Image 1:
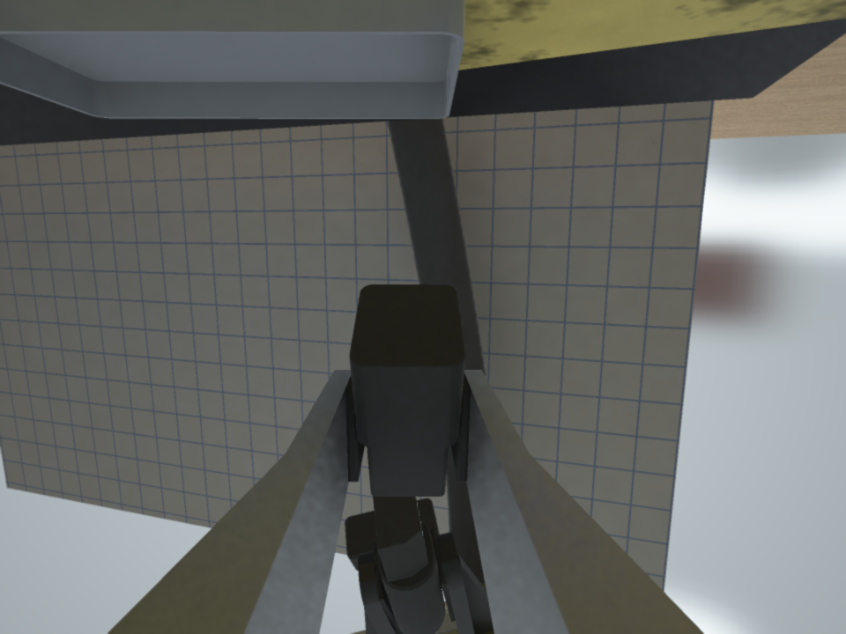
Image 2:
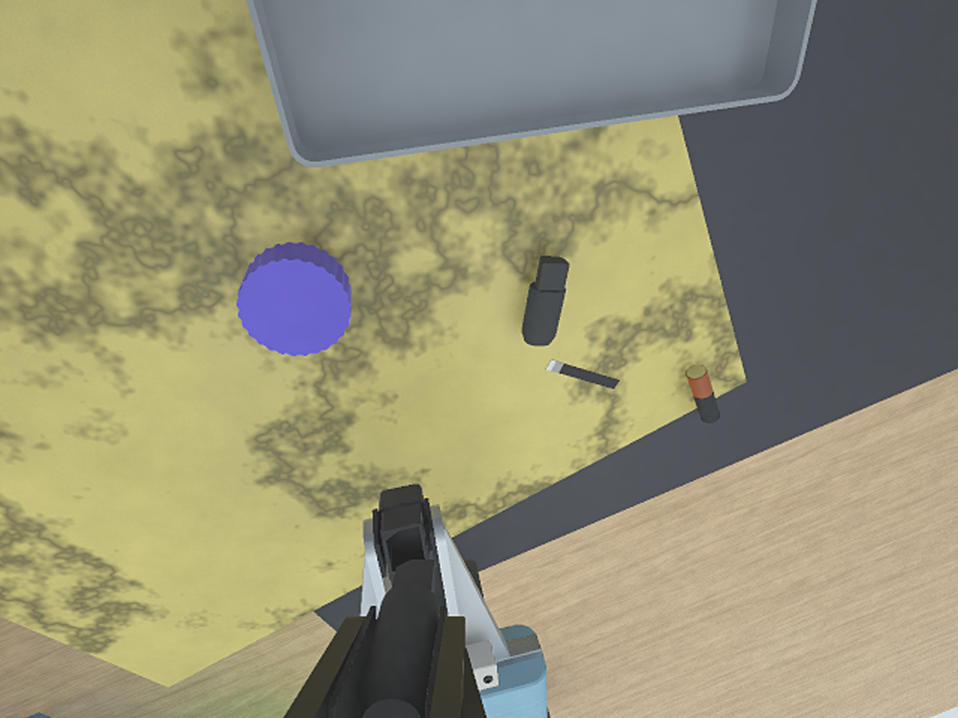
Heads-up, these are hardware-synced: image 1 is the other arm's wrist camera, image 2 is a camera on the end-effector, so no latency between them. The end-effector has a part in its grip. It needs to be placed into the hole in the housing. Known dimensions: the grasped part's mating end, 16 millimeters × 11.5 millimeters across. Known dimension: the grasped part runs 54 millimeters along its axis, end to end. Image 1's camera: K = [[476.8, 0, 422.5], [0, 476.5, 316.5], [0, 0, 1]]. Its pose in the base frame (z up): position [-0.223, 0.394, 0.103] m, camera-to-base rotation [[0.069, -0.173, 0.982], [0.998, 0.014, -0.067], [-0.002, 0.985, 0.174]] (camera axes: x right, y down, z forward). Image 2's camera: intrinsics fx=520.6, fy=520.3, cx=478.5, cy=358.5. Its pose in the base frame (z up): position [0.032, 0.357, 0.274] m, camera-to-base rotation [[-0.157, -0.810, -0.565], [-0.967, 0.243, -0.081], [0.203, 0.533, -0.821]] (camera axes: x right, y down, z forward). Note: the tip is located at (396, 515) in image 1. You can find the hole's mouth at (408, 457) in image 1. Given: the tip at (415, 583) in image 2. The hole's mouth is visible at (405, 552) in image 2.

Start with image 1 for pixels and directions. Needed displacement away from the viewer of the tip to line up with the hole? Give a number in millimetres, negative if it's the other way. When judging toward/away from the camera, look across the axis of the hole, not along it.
-3.6
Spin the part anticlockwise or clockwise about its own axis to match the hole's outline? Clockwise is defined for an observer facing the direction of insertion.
Anticlockwise
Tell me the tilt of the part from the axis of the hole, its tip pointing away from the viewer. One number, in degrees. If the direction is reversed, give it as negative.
2.1
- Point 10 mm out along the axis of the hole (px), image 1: (408, 483)
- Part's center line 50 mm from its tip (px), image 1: (419, 604)
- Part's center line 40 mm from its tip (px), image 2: (400, 684)
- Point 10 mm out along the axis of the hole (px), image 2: (406, 565)
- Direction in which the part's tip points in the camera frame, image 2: [-0.03, -0.15, 0.99]
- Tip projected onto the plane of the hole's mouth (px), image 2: (413, 540)
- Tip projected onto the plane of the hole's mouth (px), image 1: (394, 443)
